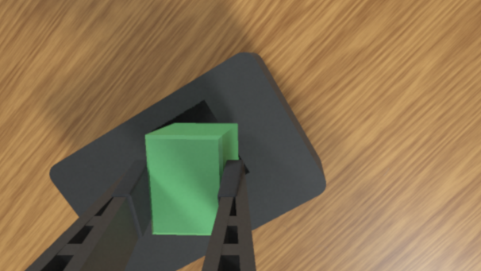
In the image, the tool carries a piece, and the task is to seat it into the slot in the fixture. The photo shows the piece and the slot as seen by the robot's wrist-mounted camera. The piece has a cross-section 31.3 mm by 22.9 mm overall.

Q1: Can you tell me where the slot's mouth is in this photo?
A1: (201, 152)

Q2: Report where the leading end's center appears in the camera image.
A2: (208, 164)

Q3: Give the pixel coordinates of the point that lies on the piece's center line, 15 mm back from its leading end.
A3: (196, 175)

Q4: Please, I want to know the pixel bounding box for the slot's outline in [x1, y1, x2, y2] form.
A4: [151, 99, 249, 201]

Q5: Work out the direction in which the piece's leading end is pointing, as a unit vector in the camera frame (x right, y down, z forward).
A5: [0.04, -0.18, 0.98]

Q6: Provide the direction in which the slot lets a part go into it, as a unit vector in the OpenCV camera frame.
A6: [0.02, -0.23, 0.97]

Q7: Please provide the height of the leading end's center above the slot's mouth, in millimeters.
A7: 2.8

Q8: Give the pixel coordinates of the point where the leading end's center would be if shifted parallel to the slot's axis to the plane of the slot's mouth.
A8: (210, 162)

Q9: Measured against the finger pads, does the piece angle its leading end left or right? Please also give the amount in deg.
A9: 2° right

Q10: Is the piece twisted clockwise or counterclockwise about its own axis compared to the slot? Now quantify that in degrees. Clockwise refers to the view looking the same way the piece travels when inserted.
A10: 30° clockwise

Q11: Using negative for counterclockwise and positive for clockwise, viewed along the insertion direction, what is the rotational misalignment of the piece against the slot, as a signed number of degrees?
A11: +30°

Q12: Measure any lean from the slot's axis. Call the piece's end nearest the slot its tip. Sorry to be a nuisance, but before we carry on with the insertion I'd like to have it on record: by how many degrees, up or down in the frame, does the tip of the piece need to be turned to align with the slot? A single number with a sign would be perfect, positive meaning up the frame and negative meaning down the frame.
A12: +3°

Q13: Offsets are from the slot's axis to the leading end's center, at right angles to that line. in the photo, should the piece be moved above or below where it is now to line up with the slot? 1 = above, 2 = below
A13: 1

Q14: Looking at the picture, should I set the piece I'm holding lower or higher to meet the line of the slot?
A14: higher
